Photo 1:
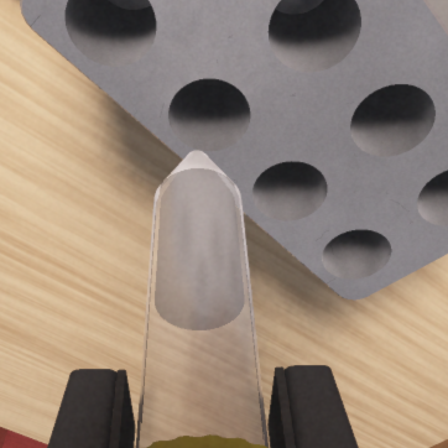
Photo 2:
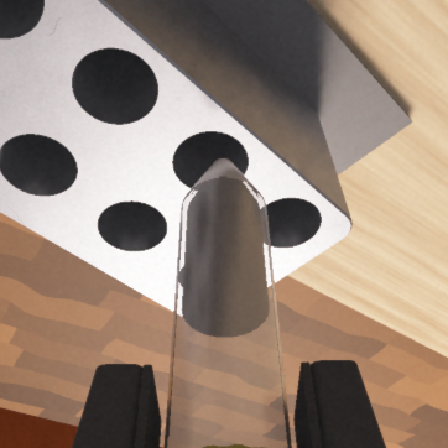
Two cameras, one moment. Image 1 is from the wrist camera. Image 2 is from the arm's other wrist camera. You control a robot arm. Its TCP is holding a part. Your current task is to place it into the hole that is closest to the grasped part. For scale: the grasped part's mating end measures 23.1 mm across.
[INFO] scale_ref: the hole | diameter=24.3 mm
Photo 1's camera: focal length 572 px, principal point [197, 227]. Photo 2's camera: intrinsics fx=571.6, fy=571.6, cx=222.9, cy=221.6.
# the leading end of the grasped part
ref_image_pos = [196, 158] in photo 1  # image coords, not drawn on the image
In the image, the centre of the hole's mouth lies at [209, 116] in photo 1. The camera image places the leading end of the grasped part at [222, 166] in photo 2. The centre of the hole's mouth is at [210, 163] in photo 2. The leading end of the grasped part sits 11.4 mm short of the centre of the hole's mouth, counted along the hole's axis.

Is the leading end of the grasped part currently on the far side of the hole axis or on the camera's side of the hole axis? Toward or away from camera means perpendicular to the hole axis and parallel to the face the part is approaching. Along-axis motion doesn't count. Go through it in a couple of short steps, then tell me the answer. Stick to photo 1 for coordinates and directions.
Photo 1: tip at [196, 158], hole at [209, 116]
Photo 2: tip at [222, 166], hole at [210, 163]
Let g be the gap along the axis, d the offset away from photo 1's camera, and s the offset to the right in photo 1
s ≈ -3.1 mm
In photo 1 it looks 12.0 mm out along the axis: 0.49 g + 0.87 d + 0.02 s = 12.0
In photo 2 it looks 1.0 mm out along the axis: 0.6 g - 0.8 d - 0.05 s = 1.0
Solving: g = 11.4 mm, d = 7.5 mm
So: far side
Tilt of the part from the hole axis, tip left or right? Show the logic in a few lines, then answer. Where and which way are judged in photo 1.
Tip at [196, 158]
50 mm back along its center line: [199, 286]
If it were straight, that would be at [190, 283]
The difference has a component of 9.3 px right
At about 4.48 px/mm, that's 9.3 / 4.48 = 2.1 mm
Its back end leans asin(2.1 / 50) = 2° that way, so its tip points left
So: left
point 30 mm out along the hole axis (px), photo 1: [207, 175]
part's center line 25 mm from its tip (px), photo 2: [223, 222]
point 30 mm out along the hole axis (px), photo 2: [214, 227]
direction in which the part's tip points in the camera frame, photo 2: [-0.01, -0.66, 0.75]
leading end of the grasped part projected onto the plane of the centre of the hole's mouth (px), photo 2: [221, 143]
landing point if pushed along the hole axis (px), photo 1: [198, 137]
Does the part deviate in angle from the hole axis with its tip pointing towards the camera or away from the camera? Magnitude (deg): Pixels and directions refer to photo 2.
1 degree away
